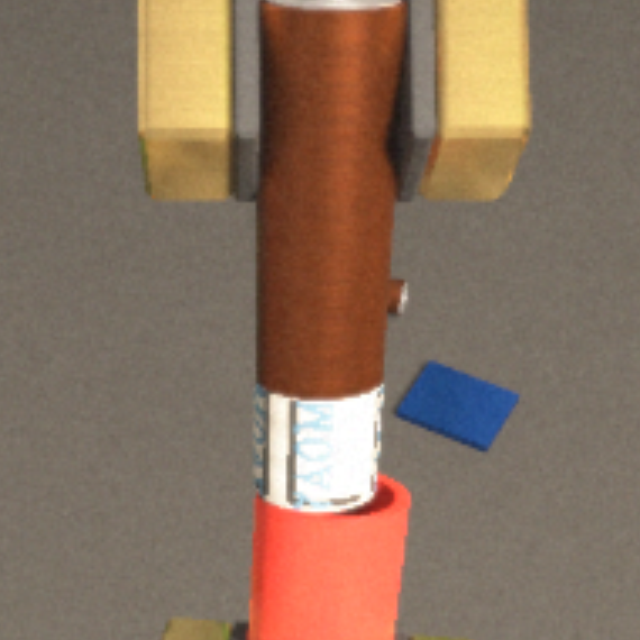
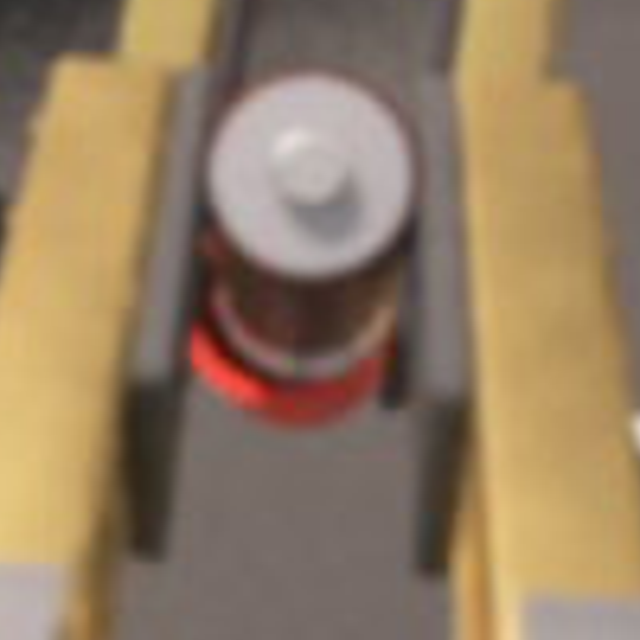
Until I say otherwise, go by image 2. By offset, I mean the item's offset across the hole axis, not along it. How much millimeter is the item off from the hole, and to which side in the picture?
2.1 mm to the right

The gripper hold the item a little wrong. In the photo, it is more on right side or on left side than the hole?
Right side

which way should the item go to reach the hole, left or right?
left

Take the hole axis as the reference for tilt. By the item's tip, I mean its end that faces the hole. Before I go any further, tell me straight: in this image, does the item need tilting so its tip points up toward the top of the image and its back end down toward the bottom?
Yes

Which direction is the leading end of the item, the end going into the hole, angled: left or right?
left
